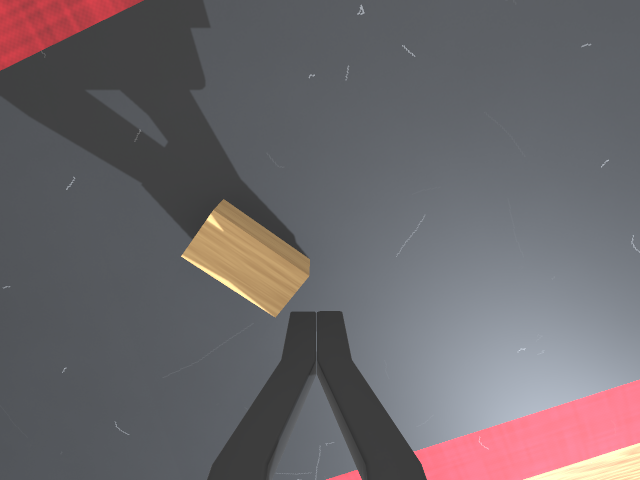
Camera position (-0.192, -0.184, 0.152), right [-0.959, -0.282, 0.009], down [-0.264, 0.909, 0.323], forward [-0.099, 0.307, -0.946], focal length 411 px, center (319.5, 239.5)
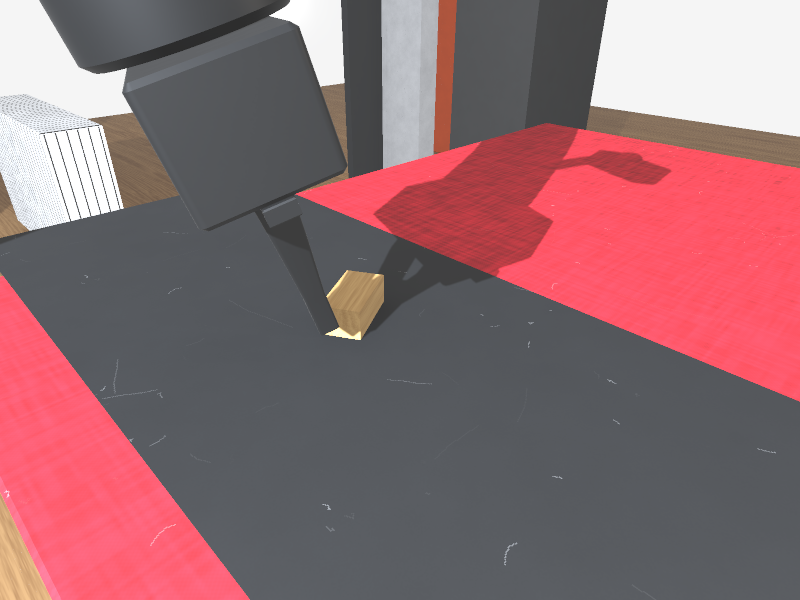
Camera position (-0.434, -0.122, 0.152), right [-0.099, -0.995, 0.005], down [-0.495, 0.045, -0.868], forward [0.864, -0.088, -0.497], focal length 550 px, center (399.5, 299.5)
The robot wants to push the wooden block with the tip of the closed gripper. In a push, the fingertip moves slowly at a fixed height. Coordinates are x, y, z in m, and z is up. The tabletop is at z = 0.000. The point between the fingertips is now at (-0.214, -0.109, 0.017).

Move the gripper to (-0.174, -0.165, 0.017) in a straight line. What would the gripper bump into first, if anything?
The wooden block
